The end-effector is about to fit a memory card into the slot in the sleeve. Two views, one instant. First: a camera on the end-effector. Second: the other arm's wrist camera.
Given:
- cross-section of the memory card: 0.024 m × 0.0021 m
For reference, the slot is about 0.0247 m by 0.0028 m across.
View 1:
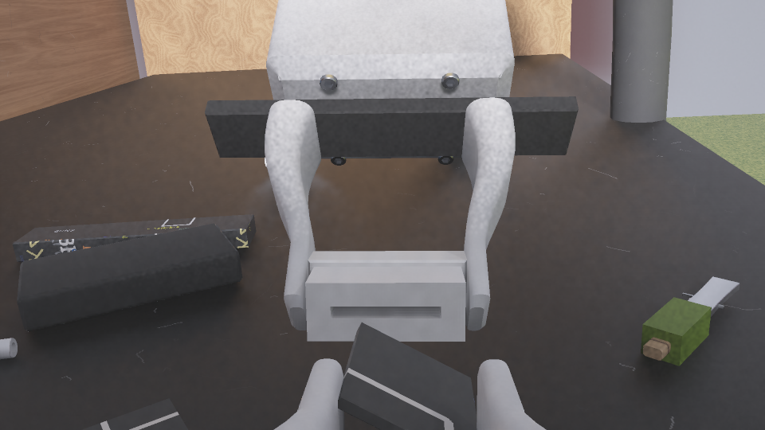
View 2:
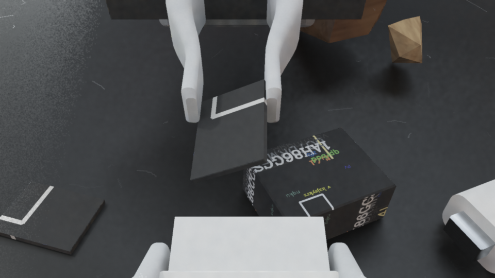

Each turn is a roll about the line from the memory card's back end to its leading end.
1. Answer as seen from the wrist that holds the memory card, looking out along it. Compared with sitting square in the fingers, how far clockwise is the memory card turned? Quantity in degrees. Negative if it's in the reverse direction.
28

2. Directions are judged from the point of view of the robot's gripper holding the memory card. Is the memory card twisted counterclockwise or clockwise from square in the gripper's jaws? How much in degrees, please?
clockwise, 28 deg
